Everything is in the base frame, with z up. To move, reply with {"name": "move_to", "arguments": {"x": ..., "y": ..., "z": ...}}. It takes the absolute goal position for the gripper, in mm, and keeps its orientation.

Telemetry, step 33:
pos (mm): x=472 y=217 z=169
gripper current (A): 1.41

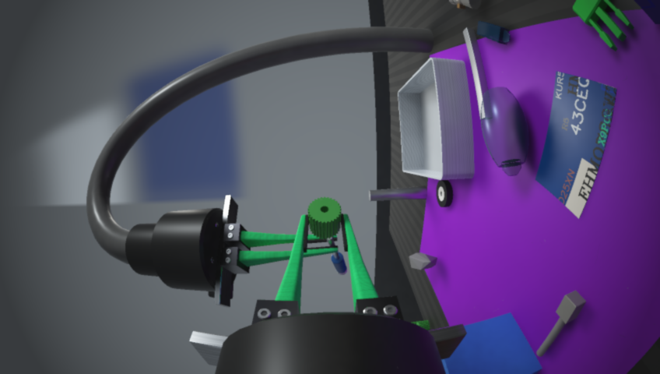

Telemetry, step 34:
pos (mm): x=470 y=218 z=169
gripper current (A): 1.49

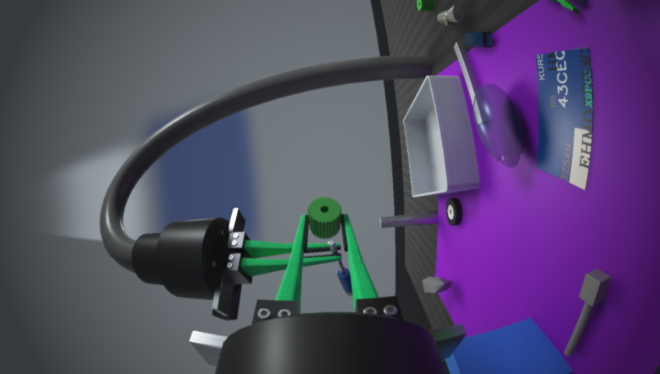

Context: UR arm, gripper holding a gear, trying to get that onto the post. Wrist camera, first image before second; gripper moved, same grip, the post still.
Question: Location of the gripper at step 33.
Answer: x=472 y=217 z=169
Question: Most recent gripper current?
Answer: 1.49 A
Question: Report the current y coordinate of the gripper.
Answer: 218 mm
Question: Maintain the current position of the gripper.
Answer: {"name": "move_to", "arguments": {"x": 470, "y": 218, "z": 169}}
